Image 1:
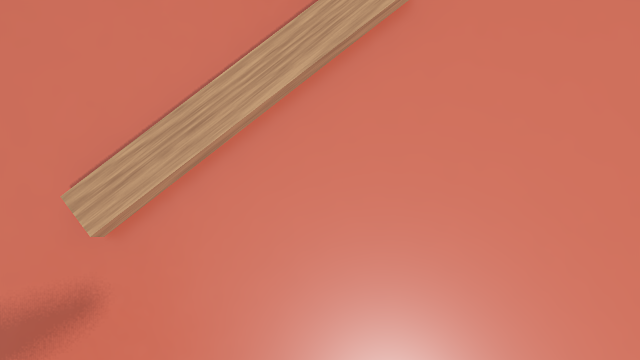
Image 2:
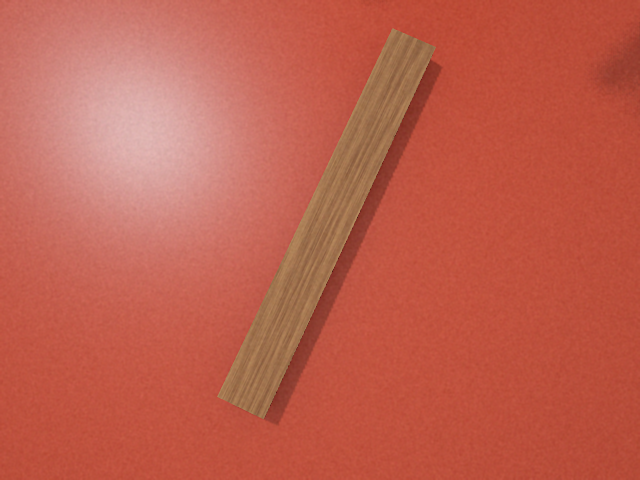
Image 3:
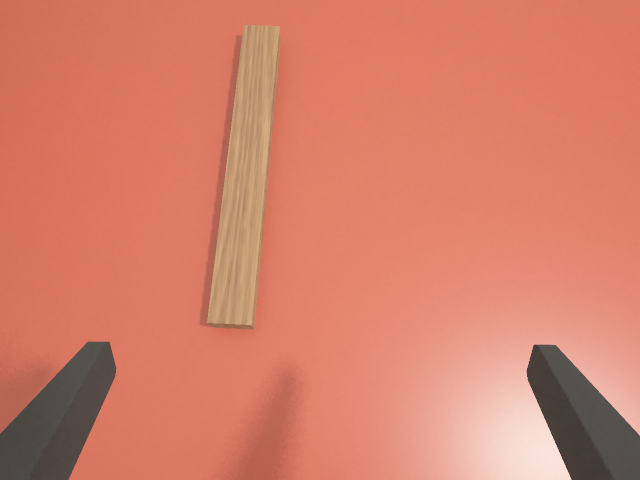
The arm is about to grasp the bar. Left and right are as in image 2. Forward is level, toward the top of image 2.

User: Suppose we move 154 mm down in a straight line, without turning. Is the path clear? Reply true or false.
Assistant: false
